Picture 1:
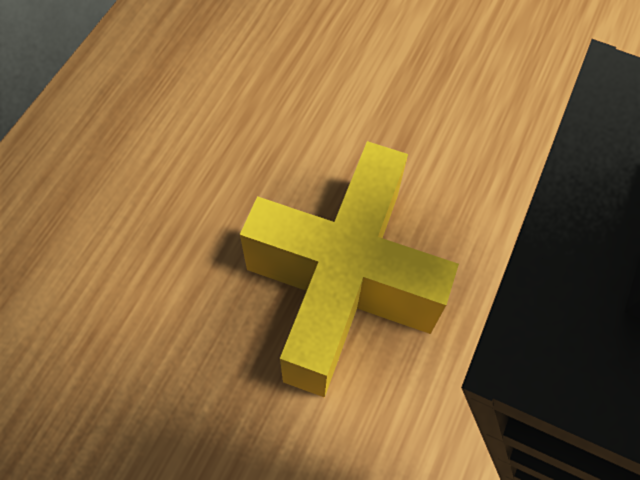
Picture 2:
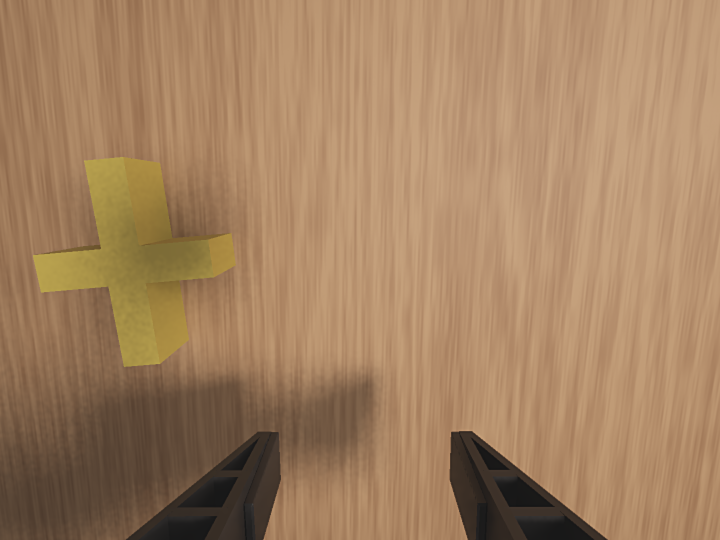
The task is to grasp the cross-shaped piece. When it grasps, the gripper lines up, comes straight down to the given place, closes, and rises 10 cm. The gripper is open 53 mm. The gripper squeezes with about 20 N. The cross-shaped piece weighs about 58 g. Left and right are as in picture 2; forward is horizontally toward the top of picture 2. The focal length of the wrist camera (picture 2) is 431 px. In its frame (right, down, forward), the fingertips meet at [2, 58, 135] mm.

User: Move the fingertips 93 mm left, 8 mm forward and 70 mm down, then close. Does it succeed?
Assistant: Yes
